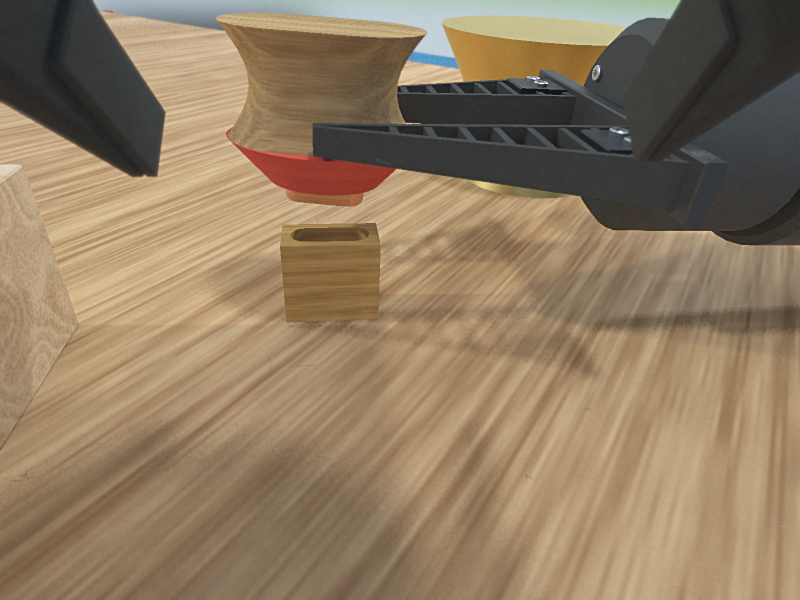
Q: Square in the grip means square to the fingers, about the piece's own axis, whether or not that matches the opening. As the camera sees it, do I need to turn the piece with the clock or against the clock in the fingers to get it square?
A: against

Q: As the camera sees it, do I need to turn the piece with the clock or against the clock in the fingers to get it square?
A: against

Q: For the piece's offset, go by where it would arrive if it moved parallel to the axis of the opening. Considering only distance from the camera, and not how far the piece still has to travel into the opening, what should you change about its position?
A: Move it closer to the camera

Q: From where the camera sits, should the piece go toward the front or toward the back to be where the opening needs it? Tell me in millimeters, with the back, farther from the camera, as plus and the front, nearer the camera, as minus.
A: -3.9 mm

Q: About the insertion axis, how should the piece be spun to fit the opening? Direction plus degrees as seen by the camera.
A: CCW 11.6°

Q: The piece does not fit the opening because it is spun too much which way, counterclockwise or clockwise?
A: clockwise

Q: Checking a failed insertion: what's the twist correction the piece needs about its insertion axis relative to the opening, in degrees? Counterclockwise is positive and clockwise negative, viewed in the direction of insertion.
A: 11.6°

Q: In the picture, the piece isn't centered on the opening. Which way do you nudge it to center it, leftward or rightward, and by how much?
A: Rightward, 1.6 mm
